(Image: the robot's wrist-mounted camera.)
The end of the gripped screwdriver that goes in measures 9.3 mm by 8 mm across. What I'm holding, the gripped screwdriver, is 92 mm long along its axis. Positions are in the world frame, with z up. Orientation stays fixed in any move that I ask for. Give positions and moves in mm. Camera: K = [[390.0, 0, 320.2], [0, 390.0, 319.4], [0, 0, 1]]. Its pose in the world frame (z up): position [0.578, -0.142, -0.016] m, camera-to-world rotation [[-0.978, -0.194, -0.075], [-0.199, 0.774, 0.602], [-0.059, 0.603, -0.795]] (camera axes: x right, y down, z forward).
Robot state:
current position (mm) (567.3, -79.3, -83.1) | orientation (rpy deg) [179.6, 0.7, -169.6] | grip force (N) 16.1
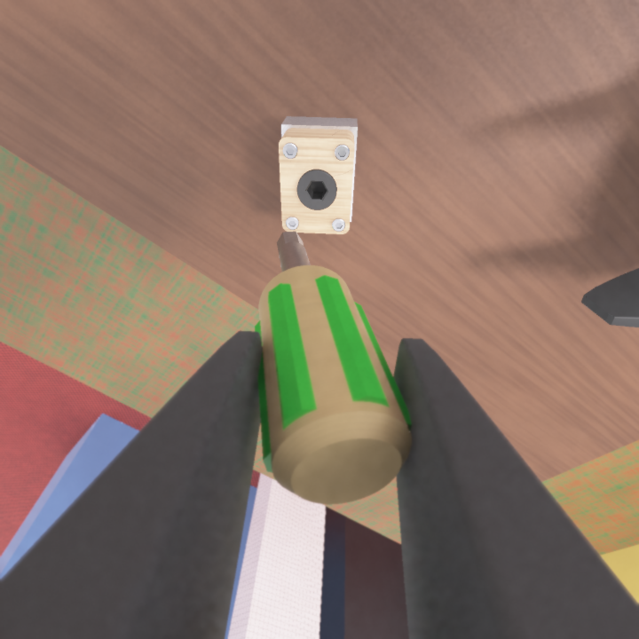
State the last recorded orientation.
[179.6, 0.7, -169.6]
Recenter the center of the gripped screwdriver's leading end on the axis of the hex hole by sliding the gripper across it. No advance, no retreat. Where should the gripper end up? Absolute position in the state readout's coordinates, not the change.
(561.1, -78.9, -83.1)
